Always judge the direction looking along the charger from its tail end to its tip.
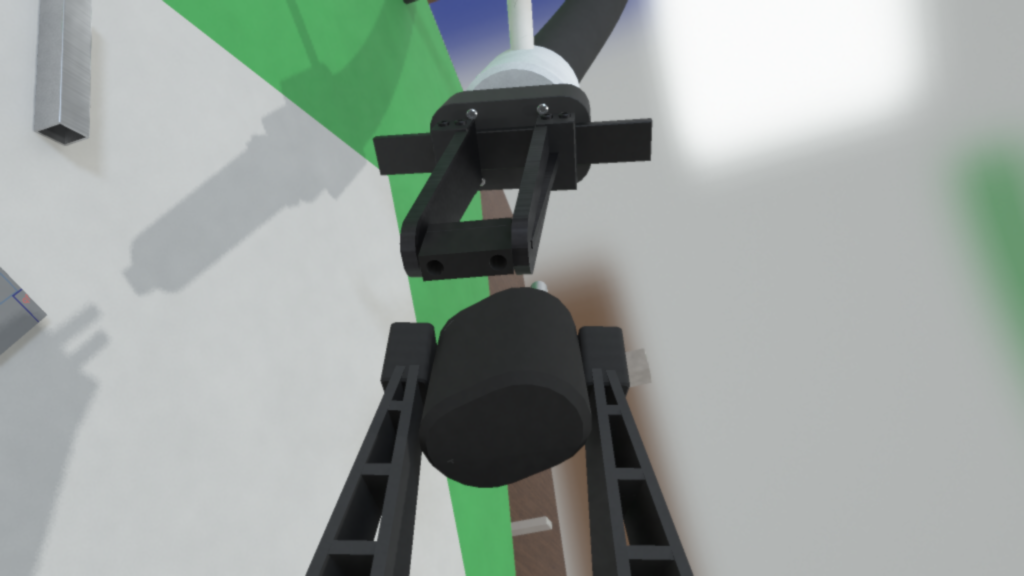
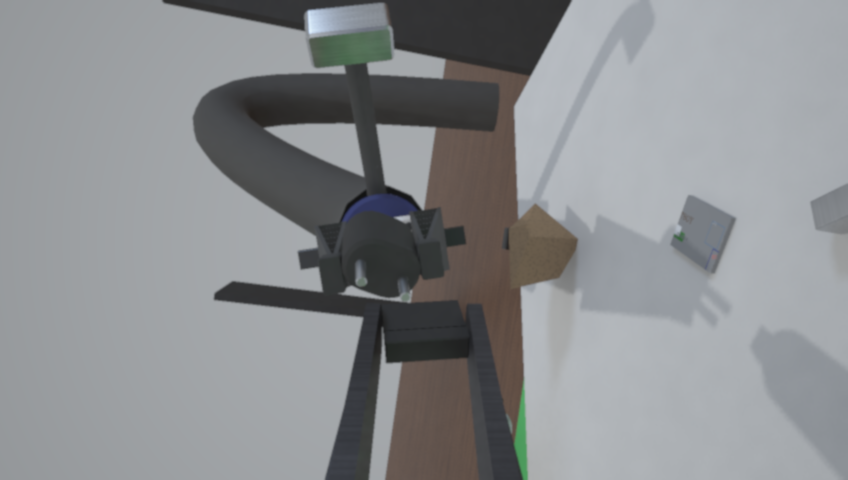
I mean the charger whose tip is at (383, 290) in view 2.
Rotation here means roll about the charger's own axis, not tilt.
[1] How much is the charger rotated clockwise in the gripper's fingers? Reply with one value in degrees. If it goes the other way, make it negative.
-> -32
